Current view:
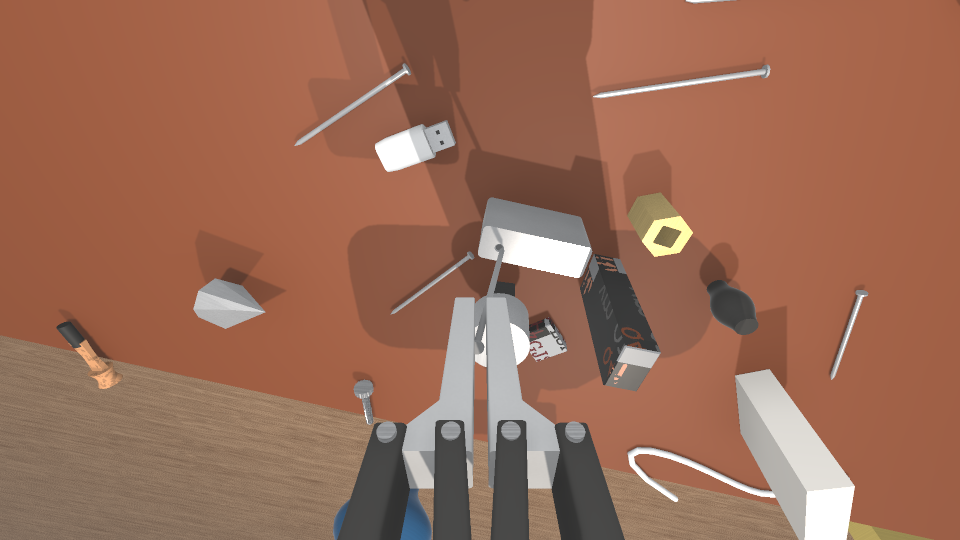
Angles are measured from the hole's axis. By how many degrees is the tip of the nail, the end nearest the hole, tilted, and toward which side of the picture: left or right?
5° to the right
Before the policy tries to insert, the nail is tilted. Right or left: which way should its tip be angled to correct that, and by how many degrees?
Left, 5 degrees
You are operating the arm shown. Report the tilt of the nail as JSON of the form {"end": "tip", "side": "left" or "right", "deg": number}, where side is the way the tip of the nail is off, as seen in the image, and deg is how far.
{"end": "tip", "side": "right", "deg": 5}
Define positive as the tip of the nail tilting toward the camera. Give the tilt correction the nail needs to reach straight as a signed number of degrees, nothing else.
3
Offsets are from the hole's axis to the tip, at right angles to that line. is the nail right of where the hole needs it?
yes
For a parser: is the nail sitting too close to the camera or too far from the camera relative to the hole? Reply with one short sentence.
It is too close to the camera.
